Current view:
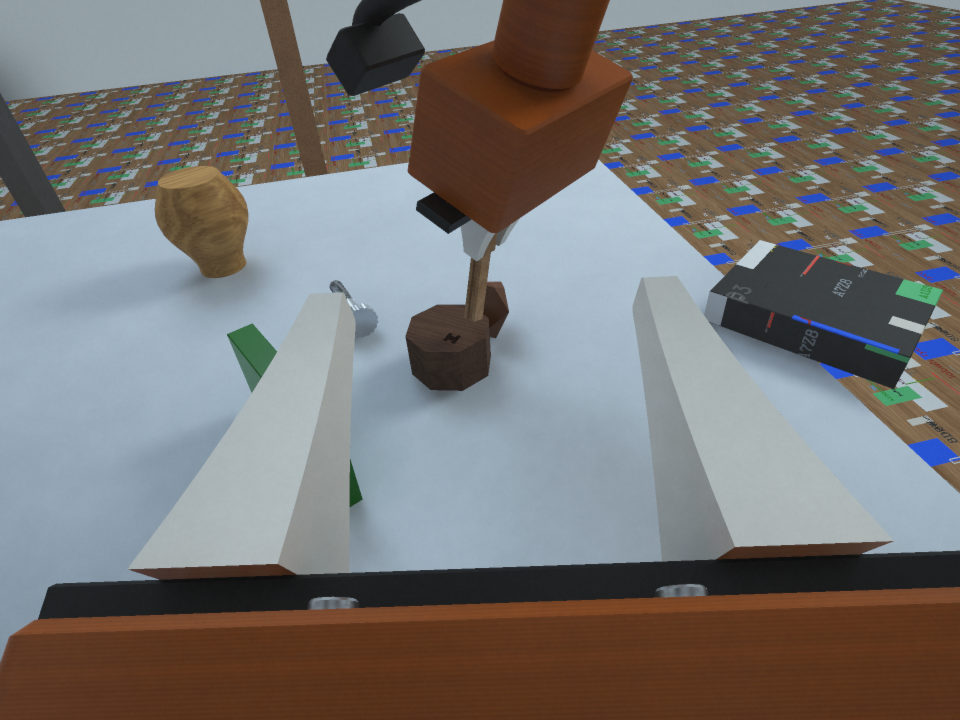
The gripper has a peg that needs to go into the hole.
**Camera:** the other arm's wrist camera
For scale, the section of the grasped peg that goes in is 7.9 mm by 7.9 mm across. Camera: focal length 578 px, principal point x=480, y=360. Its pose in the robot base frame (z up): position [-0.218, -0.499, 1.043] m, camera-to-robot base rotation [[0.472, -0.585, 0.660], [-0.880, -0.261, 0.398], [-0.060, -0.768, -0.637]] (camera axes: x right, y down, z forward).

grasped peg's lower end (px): x=473, y=318
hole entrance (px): x=451, y=338
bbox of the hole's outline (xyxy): [442, 333, 460, 343]
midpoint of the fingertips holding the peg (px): x=484, y=247
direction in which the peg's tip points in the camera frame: [-0.12, 0.91, 0.40]
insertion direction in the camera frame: [0.06, 0.77, 0.64]
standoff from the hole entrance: 9.6 mm
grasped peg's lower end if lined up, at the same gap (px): x=450, y=325
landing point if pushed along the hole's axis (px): x=474, y=331
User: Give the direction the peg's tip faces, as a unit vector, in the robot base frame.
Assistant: [-0.33, 0.02, -0.94]
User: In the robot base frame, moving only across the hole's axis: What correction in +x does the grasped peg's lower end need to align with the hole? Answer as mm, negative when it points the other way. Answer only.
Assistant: -11.3
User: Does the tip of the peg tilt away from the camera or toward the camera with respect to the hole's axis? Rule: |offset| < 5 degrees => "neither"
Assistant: toward
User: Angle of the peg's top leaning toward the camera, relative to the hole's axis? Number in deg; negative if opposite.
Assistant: -15
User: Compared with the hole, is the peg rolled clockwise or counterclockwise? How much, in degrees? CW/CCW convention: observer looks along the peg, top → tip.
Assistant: Can't tell exactly from this view: probably between 16 degrees clockwise and 14 degrees counterclockwise. I'd look again from closer, or from another side.
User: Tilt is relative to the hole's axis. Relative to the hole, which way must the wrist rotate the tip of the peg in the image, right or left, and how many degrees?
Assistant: Right, 11 degrees
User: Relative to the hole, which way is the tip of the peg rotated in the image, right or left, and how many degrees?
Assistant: Left, 11 degrees
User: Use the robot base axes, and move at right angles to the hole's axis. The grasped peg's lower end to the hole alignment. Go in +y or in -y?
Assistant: +y
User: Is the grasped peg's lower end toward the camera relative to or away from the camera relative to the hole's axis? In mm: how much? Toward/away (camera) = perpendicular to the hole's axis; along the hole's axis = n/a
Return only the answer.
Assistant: away, 4.5 mm
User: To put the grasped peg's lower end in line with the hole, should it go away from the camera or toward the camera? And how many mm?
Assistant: toward, 4.5 mm
